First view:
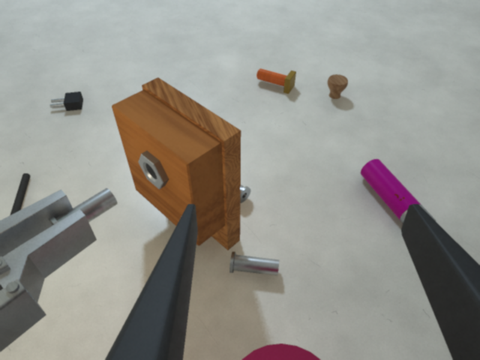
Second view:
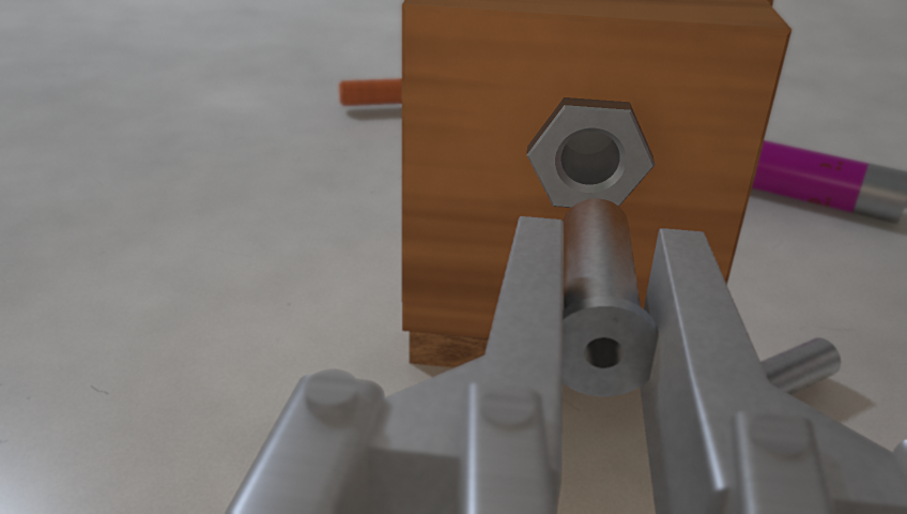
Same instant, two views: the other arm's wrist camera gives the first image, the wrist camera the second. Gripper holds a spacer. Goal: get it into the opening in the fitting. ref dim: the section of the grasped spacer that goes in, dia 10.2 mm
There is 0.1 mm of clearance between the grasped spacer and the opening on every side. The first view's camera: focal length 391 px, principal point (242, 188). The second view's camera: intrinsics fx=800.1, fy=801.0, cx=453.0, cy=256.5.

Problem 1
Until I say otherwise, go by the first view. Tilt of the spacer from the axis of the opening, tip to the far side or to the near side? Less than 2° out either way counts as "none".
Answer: none

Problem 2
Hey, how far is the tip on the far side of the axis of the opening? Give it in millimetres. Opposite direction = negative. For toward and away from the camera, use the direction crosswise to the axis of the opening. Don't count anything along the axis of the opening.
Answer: 0
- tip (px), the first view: (111, 196)
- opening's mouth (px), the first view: (150, 172)
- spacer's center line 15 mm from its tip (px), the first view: (86, 212)
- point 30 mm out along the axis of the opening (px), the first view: (102, 201)
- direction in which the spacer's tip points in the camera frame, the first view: [0.70, -0.53, 0.48]
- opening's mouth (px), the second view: (590, 161)
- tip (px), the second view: (595, 228)
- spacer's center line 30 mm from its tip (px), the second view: (603, 348)
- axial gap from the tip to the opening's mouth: 25 mm
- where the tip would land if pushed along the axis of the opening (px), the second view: (590, 161)
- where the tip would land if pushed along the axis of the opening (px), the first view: (150, 172)
